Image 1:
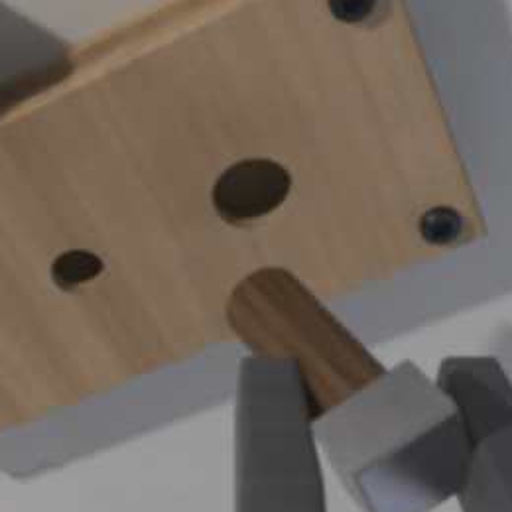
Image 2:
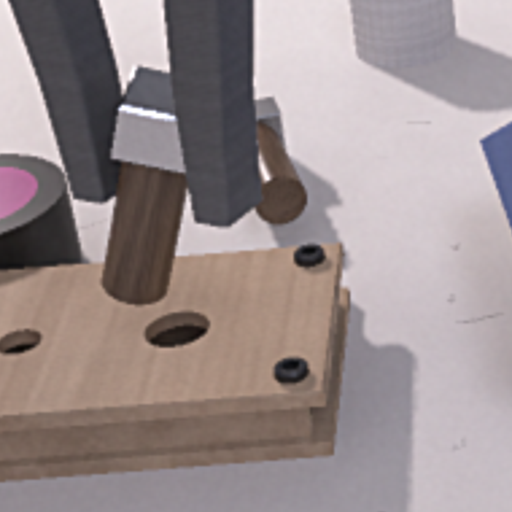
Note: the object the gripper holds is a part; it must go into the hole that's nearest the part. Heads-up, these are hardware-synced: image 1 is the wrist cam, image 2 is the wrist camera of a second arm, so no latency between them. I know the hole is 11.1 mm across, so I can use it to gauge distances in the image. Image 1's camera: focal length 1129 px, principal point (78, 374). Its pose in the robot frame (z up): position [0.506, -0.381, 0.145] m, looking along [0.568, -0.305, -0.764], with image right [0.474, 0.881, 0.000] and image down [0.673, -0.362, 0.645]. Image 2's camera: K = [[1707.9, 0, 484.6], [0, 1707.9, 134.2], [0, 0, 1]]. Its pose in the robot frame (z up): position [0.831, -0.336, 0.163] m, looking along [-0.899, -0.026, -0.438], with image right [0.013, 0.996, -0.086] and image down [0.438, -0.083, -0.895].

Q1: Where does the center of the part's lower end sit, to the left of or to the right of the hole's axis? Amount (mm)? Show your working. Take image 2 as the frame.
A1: Leading end at (135, 284), hole at (177, 329)
Gap along the axis ≈ 13.6 mm
Pushed straight in, it lands at (149, 354)
Its miss has a component of 32.0 px left
Scale that way ≈ 6.16 px/mm
Offset = 32.0 / 6.16 = 5.2 mm
So: 5.2 mm left
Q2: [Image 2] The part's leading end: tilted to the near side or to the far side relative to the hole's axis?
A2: Far side
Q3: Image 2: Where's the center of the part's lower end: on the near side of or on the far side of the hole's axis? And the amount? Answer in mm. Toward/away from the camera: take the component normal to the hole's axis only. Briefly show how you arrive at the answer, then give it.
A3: Image 2: leading end at (135, 284), hole at (177, 329)
Image 1: leading end at (262, 302), hole at (253, 194)
Let g be the gap along the axis, d the offset away from image 2's camera, and s the offset to the right in image 2
s ≈ -5.2 mm
In image 2 it looks 8.5 mm out along the axis: 0.86 g + 0.51 d + 0.01 s = 8.5
In image 1 it looks 13.9 mm out along the axis: 0.53 g - 0.76 d - 0.38 s = 13.9
Solving: g = 13.6 mm, d = -6.2 mm
So: 6.2 mm to the near side
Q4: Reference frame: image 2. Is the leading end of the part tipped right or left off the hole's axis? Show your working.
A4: Leading end at (135, 284)
30 mm back along its center line: (163, 129)
If it were straight, that would be at (100, 115)
The difference has a component of 58.7 px right
At about 6.7 px/mm, that's 58.7 / 6.7 = 8.8 mm
Its back end leans asin(8.8 / 30) = 17° that way, so its leading end points left
So: Left
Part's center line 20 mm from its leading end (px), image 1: (341, 388)
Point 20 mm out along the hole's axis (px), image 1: (272, 280)
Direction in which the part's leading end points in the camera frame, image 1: [-0.34, -0.55, 0.76]
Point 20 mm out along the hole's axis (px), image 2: (156, 225)
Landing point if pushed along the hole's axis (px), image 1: (250, 244)
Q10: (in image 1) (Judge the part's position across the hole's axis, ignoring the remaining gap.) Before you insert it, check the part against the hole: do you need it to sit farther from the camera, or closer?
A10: Closer
